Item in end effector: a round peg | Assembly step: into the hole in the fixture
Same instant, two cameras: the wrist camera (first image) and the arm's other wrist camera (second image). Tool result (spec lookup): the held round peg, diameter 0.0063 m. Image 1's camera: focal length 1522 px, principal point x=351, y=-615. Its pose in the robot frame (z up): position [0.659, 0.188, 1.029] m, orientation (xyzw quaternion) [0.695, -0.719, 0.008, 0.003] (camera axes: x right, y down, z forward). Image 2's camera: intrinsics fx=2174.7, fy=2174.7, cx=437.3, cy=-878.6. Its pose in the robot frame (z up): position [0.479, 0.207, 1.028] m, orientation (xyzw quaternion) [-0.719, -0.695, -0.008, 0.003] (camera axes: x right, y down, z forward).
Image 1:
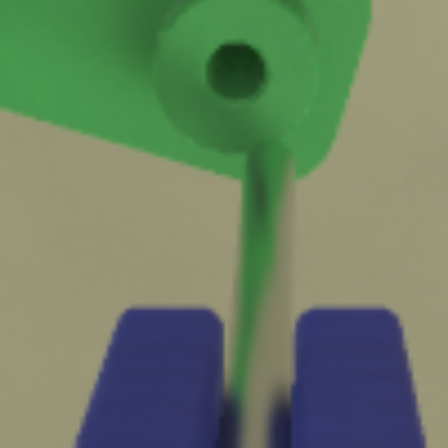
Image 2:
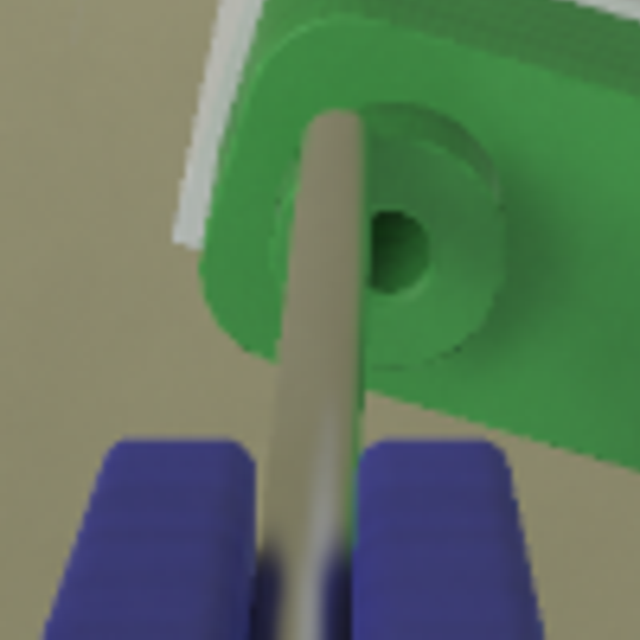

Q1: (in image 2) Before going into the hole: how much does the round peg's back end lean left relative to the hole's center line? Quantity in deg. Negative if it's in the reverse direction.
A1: 1
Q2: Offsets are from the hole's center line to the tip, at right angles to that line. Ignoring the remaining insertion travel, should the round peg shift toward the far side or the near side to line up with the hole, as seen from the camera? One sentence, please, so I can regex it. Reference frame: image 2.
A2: It should shift toward the far side.
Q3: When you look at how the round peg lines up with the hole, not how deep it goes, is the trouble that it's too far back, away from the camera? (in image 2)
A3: No
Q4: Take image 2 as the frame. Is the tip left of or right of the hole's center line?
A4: Left
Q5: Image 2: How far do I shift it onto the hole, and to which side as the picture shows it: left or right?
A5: 4.7 mm to the right
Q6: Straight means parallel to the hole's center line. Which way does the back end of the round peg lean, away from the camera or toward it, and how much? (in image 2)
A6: Away from the camera, 4 degrees.
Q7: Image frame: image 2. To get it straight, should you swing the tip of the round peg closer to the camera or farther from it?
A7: farther
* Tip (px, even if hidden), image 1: x=270, y=165
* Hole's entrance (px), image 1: x=235, y=73
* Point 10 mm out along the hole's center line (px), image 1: x=229, y=111
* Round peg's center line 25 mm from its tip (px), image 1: x=264, y=269
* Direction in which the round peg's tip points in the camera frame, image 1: [-0.03, 0.07, 1.00]
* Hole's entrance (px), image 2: x=389, y=256
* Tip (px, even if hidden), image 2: x=338, y=141
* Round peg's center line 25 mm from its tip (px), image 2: x=324, y=326
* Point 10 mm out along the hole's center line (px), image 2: x=389, y=321
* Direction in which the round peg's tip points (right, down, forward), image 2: [0.00, -0.08, 1.00]
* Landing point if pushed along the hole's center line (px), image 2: x=339, y=133
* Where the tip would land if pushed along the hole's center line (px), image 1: x=270, y=159
